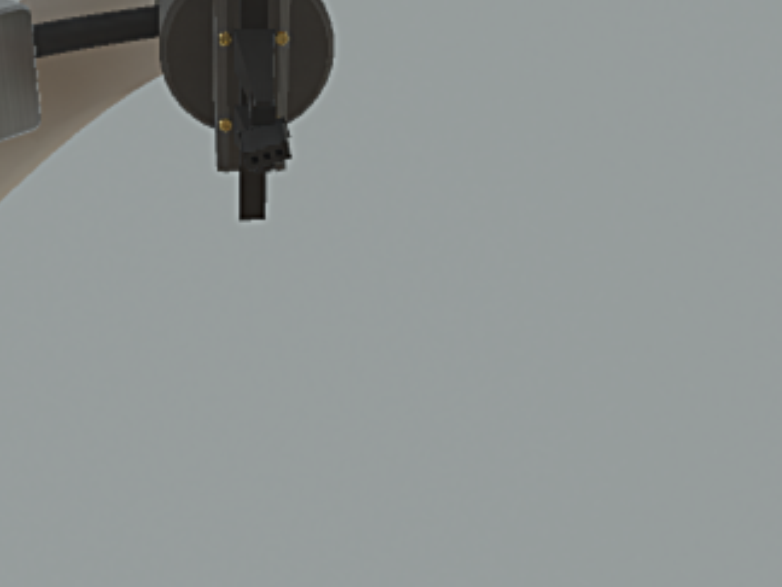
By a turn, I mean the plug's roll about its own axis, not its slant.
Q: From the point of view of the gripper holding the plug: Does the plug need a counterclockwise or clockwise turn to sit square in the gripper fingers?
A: counterclockwise
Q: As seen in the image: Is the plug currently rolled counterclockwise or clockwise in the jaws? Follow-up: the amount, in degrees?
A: counterclockwise, 17°
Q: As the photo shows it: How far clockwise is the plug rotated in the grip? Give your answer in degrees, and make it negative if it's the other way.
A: -17
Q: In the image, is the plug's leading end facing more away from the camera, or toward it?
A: toward
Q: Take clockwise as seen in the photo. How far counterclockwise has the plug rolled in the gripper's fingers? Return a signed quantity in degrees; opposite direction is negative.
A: 17
